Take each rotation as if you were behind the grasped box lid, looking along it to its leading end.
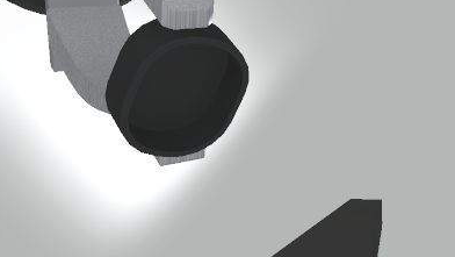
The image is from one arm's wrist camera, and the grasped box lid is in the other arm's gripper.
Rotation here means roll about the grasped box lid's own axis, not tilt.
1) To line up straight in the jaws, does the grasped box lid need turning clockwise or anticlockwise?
clockwise

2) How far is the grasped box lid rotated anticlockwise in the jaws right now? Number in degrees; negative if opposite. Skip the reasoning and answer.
19.9
